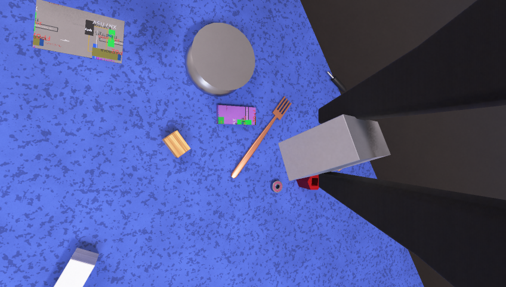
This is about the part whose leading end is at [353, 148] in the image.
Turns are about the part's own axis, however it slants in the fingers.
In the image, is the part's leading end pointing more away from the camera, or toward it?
Away

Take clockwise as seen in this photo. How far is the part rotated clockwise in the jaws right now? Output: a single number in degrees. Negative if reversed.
-19.7
